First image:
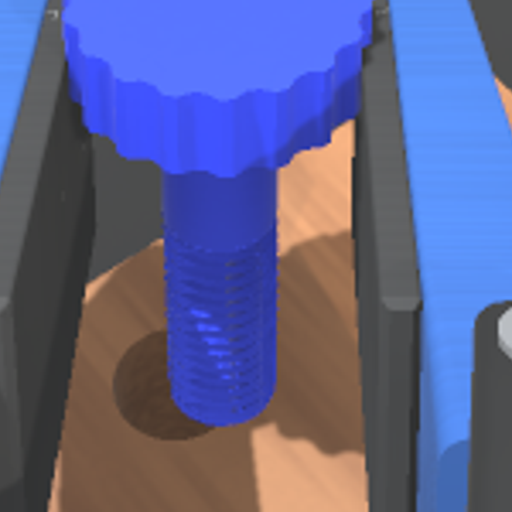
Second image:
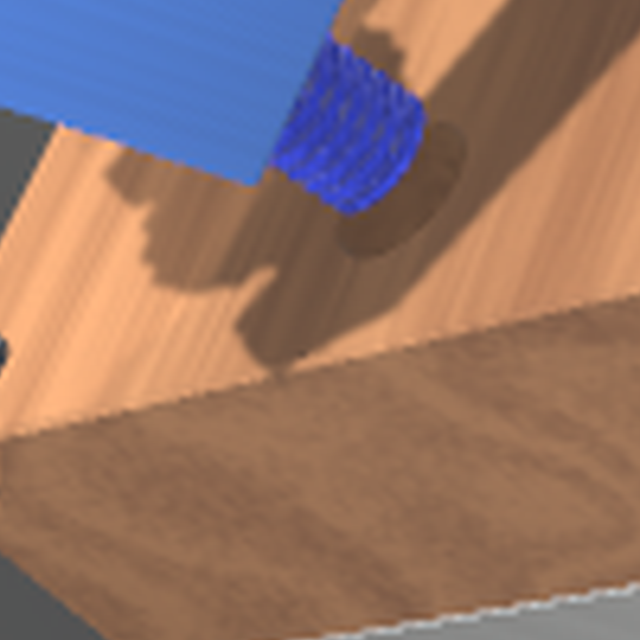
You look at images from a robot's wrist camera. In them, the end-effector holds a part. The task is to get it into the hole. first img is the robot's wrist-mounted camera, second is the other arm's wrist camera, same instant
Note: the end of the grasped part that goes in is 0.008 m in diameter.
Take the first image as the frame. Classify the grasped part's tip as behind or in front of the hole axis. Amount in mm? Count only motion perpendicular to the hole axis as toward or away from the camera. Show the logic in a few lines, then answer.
The first image: tip at [222, 384], hole at [176, 382]
The second image: tip at [380, 156], hole at [401, 190]
Let g be the gap along the axis, d the offset away from the first image's camera, and s the offset to the right in the first image
s ≈ 3.4 mm
In the first image it looks -0.4 mm out along the axis: 0.52 g + 0.85 d - 0.02 s = -0.4
In the second image it looks 2.2 mm out along the axis: 0.88 g - 0.03 d + 0.48 s = 2.2
Solving: g = 0.6 mm, d = -0.8 mm
So: in front, 0.8 mm

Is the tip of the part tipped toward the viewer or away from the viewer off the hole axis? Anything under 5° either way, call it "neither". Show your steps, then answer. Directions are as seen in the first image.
If it were straight, the part would be seen about 31° from end-on
It's seen about 38° from end-on
Its tail end leans 38 - 31 = 7° away from the viewer, so its tip points toward the viewer
So: toward

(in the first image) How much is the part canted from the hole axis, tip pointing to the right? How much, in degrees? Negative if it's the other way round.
-1
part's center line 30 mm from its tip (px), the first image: [218, 83]
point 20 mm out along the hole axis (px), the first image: [163, 222]
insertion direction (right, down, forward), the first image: [0.00, 0.72, 0.70]
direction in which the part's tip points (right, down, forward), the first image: [-0.01, 0.80, 0.60]
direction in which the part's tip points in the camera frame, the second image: [0.69, 0.55, 0.46]
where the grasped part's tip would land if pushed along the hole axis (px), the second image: [387, 162]
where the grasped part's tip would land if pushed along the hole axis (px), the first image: [222, 389]
